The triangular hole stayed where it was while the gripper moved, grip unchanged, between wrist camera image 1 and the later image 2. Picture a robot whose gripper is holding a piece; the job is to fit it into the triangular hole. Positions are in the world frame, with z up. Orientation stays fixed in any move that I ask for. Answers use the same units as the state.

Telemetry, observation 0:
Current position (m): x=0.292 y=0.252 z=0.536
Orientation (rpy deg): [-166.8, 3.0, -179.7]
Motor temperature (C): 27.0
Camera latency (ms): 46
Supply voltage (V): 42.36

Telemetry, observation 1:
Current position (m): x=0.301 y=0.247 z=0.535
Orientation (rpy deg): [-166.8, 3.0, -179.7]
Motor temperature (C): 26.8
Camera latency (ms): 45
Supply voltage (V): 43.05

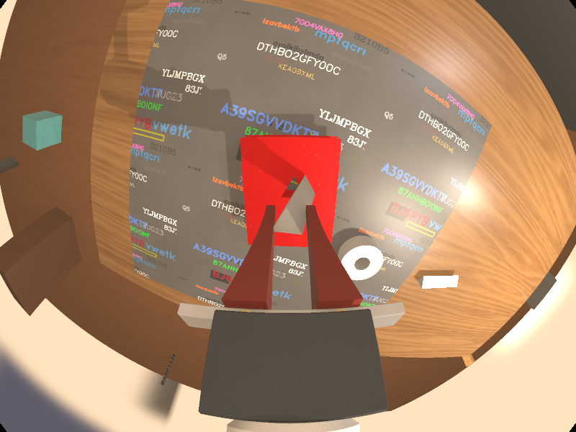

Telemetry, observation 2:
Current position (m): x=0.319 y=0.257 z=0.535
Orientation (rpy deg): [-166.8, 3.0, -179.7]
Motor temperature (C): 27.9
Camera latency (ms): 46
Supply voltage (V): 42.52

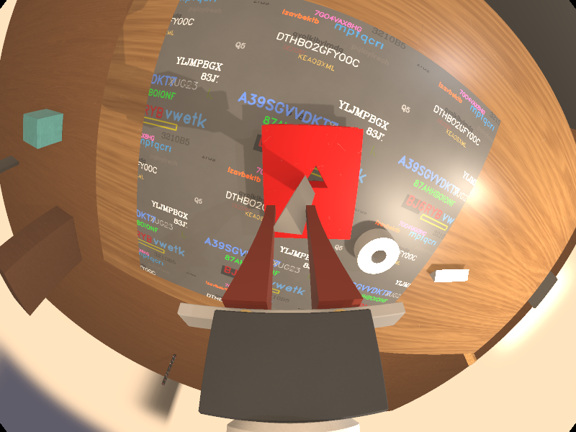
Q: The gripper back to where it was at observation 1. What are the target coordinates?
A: x=0.301 y=0.247 z=0.535
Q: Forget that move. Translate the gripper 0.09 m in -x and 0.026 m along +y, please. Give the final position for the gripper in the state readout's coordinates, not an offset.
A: x=0.229 y=0.283 z=0.535
